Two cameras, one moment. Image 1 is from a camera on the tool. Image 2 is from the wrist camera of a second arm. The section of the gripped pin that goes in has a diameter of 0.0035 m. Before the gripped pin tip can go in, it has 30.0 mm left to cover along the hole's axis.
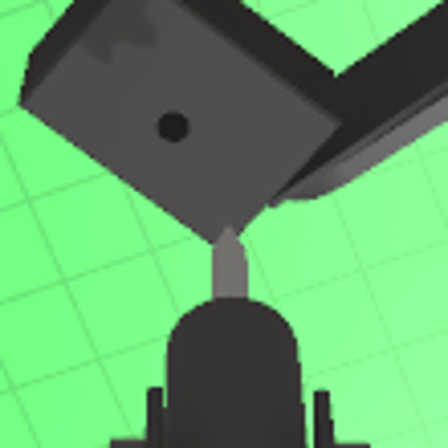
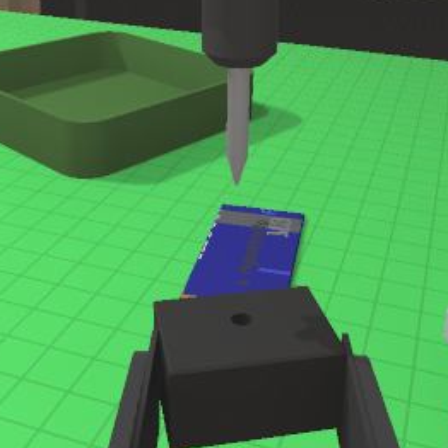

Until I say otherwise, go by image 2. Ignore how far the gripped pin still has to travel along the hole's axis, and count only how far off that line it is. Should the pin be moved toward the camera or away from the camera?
away from the camera
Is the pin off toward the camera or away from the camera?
toward the camera
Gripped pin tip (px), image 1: [228, 228]
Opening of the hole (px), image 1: [173, 127]
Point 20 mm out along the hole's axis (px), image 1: [170, 207]
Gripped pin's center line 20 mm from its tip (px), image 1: [231, 336]
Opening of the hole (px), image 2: [241, 319]
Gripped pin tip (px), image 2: [236, 185]
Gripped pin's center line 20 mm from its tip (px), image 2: [238, 69]
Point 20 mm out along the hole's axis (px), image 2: [243, 222]
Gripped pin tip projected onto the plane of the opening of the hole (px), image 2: [233, 340]
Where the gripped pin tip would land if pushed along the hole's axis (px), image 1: [224, 104]
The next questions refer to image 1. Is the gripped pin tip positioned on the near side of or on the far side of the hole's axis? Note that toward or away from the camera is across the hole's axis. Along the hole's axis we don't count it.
Near side
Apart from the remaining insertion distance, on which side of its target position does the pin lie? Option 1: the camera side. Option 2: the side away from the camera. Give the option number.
1
